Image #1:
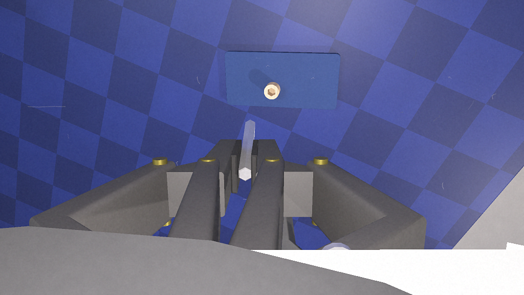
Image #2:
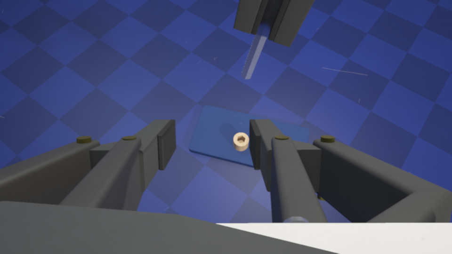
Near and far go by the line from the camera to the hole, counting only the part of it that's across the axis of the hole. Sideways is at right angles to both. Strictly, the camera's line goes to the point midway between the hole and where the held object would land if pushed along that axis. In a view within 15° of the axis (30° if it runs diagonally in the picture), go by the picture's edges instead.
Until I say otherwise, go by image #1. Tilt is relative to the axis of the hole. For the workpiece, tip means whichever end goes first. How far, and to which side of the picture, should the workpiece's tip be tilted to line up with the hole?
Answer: 8° to the right

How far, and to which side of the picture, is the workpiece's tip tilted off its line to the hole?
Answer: 8° to the left

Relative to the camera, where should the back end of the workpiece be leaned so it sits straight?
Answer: Away from the camera

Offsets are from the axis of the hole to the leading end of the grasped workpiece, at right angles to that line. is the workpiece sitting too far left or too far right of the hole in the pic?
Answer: too far left

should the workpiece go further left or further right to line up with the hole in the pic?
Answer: further right
